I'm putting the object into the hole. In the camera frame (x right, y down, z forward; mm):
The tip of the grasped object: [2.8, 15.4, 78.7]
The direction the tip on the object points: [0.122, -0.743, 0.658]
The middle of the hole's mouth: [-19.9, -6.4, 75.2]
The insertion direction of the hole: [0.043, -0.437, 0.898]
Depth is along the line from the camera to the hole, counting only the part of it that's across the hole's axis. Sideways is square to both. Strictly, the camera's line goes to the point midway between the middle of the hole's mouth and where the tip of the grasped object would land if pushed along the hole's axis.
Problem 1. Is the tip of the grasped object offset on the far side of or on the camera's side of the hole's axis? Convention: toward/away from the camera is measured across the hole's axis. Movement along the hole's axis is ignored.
Far side
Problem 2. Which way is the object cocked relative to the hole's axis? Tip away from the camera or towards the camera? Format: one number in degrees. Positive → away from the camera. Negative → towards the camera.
-23
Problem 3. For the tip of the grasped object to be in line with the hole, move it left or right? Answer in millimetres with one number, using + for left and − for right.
28.1
